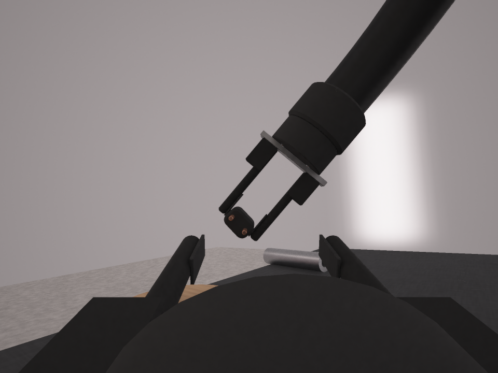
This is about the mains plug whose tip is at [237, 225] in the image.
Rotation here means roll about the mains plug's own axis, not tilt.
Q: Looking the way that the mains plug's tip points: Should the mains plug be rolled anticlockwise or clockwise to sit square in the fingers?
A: clockwise

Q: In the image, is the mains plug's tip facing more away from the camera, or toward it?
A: toward

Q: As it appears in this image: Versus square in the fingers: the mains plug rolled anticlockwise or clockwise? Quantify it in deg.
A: clockwise, 6°
